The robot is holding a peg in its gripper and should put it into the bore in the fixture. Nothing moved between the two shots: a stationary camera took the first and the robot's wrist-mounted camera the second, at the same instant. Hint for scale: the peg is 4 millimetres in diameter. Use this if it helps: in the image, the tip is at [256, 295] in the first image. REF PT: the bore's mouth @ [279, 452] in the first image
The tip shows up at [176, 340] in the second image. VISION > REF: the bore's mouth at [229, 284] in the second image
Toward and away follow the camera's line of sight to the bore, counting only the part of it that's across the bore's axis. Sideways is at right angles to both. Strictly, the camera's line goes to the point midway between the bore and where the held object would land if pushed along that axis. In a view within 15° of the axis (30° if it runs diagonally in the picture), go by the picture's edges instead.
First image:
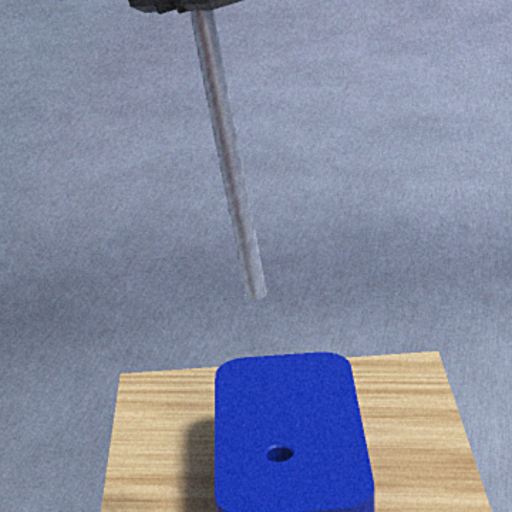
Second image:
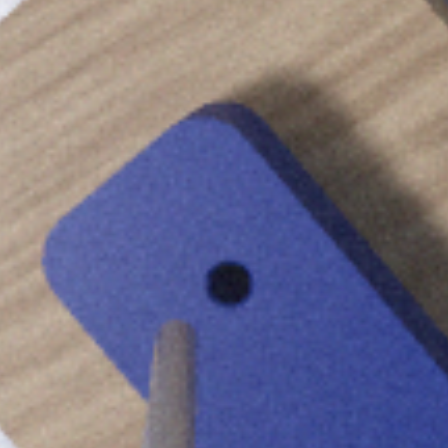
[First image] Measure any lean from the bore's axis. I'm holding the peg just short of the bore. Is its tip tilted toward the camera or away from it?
Toward the camera.
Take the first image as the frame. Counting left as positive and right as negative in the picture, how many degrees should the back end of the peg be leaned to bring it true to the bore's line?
-6°
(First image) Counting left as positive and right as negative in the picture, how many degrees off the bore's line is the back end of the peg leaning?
6°
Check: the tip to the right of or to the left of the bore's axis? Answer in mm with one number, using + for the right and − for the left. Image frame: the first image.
-2
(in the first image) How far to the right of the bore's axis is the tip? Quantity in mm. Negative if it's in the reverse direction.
-2
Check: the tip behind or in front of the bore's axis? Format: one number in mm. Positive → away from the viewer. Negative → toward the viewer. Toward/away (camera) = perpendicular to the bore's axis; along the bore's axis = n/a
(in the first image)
-2
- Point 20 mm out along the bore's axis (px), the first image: [273, 368]
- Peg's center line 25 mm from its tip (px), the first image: [231, 165]
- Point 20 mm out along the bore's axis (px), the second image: [202, 327]
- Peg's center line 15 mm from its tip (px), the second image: [172, 388]
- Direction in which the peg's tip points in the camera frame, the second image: [0.05, -0.04, 1.00]
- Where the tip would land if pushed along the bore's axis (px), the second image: [231, 257]
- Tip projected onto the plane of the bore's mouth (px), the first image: [267, 460]
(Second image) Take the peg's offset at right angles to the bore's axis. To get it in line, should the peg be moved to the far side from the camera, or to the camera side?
To the far side from the camera, 3 mm.
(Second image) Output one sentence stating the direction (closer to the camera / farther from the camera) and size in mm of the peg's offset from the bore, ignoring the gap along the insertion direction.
The peg is 3 mm closer to the camera.
